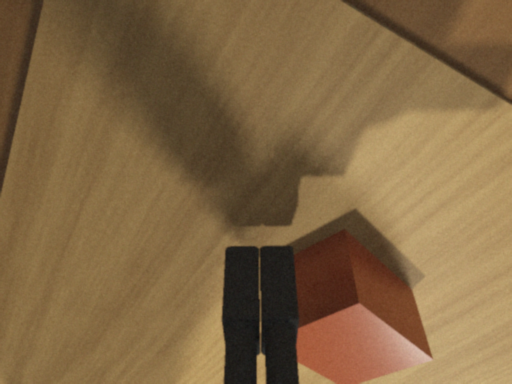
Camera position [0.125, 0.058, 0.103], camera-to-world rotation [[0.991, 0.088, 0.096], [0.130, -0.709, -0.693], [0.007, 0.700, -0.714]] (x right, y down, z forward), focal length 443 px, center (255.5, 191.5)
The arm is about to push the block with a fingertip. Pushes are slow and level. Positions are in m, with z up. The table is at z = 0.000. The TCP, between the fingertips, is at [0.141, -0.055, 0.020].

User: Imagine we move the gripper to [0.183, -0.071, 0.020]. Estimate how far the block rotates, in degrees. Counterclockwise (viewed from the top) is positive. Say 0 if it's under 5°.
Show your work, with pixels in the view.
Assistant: The push goes from [259, 266] to [371, 302].
In the view, it goes mostly right.
The center of mass is at [344, 314]. Projected to the push's height, it's at [346, 326].
The push's line passes above the center of mass.
Pushing right, above the center of mass, turns it clockwise.
Answer: -39
